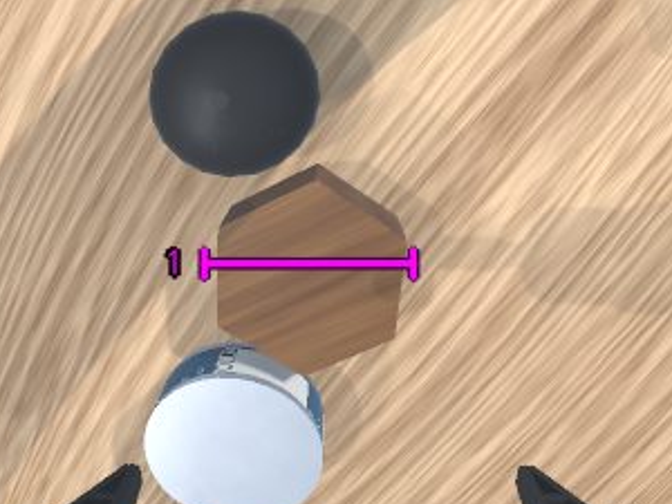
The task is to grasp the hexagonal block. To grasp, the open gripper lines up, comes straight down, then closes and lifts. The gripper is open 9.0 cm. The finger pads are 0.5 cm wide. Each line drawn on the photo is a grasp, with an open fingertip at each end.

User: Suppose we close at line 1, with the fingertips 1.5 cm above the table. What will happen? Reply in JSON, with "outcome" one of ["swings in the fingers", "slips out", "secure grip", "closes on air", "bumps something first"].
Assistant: {"outcome": "secure grip"}
